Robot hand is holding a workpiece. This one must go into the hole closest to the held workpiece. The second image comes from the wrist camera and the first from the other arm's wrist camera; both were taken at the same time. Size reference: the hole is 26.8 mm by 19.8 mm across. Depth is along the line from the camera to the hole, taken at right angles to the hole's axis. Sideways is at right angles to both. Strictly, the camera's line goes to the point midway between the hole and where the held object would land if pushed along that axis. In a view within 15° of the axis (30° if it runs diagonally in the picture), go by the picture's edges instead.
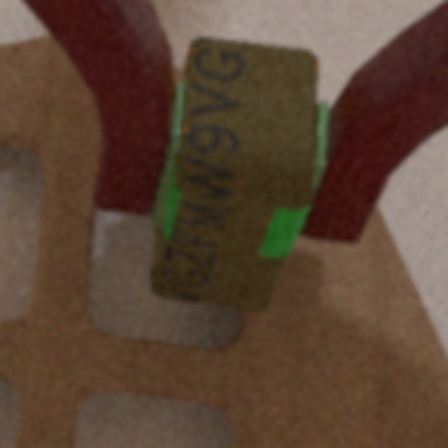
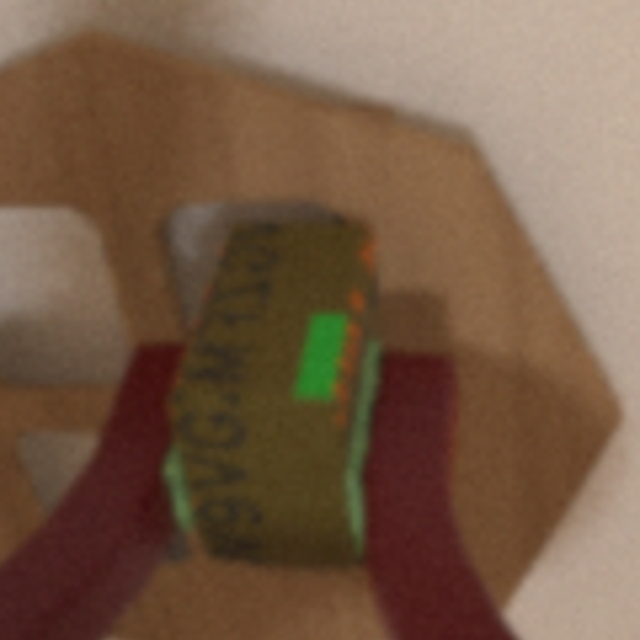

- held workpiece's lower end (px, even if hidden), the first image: (214,230)
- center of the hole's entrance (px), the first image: (168,246)
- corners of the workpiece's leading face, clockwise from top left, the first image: (166,154), (275,168), (266,311), (151,295)
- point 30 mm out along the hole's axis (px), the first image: (211,131)
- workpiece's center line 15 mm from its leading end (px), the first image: (232,172)
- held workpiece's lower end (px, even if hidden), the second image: (309,306)
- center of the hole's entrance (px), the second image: (264,307)
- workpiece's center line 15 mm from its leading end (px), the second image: (286,400)
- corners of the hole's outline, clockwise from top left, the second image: (155,210), (339,205), (365,394), (199,396)
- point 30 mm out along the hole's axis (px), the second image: (223,512)
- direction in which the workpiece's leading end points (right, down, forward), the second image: [0.01, -0.49, 0.87]
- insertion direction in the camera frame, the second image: [-0.04, -0.51, 0.86]
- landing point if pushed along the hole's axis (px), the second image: (311,292)
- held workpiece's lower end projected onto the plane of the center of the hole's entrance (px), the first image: (211,238)

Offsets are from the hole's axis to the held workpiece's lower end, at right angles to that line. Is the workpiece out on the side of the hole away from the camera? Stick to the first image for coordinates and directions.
Yes

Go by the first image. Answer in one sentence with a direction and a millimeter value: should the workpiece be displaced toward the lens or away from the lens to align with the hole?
It should be displaced 3.4 mm toward the lens.

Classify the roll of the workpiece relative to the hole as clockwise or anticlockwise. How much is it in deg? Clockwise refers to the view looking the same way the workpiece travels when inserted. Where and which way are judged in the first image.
2.0° clockwise

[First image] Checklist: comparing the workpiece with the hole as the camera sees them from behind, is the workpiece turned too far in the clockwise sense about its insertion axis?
Yes

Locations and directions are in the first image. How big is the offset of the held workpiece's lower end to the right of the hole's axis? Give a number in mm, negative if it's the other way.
4.8

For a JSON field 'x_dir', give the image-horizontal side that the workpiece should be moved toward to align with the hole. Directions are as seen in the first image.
left

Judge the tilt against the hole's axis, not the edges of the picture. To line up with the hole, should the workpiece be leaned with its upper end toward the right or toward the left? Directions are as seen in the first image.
Its upper end should be leaned toward the right.

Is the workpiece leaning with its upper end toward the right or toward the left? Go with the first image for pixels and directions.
Its upper end is leaning toward the left.

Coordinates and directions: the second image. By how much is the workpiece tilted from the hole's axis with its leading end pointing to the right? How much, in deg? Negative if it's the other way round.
2.8

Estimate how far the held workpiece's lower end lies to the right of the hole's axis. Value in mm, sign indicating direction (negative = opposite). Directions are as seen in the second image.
4.8

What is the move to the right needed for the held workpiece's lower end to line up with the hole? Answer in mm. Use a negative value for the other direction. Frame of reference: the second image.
-4.8
